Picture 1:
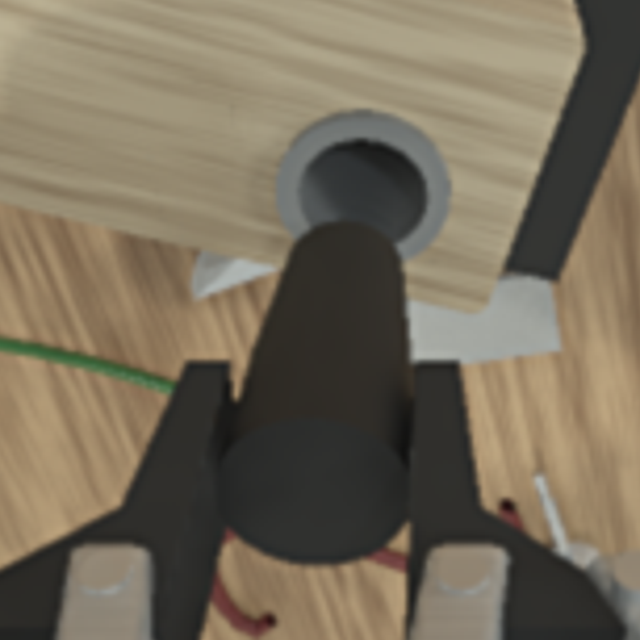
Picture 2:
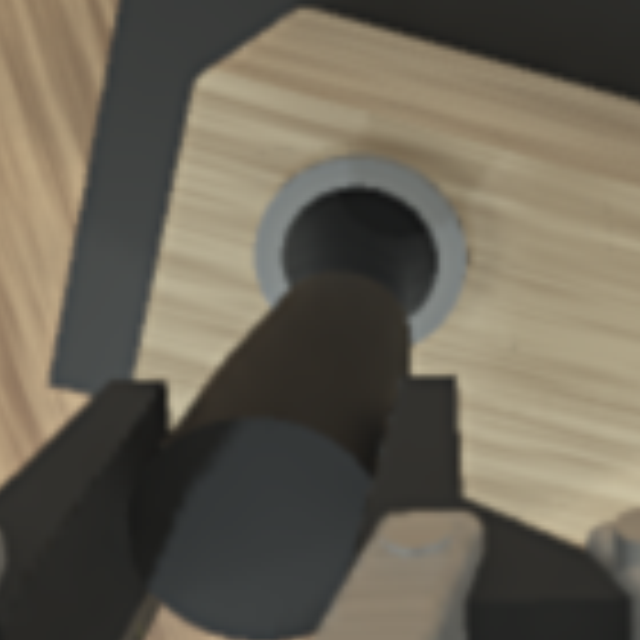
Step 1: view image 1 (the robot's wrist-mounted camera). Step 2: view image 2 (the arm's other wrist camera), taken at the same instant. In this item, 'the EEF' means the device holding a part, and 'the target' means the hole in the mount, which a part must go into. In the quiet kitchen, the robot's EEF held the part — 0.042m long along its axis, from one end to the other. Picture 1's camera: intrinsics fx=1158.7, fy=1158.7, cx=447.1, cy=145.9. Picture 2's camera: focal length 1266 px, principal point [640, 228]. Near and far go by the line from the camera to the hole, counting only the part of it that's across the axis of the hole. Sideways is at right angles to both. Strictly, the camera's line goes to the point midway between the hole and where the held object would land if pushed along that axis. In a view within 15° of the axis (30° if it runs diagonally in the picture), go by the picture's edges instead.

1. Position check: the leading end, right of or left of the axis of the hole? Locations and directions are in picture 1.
Left
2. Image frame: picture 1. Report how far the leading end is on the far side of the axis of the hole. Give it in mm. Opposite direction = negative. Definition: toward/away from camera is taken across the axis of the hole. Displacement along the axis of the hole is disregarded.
-1.5
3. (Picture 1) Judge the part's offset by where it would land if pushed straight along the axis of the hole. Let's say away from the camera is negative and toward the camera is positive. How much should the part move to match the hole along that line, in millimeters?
-1.5 mm
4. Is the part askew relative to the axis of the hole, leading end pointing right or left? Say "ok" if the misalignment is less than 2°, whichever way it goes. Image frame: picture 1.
ok
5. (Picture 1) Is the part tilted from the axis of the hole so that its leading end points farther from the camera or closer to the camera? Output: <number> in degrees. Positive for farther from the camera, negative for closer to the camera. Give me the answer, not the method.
0.0
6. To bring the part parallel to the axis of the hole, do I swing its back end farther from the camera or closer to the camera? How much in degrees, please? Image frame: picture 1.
0.0°
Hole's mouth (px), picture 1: [363, 196]
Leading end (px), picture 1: [345, 270]
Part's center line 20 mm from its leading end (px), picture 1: [332, 363]
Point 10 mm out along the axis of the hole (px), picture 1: [358, 231]
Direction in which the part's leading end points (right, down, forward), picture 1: [0.00, -0.47, 0.88]
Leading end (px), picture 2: [340, 339]
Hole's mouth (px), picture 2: [360, 260]
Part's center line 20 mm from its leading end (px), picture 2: [307, 416]
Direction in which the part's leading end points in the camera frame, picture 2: [-0.07, -0.30, 0.95]
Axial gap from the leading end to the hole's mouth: 22.7 mm
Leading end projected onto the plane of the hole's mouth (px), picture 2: [368, 272]
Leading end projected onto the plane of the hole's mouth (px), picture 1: [356, 187]
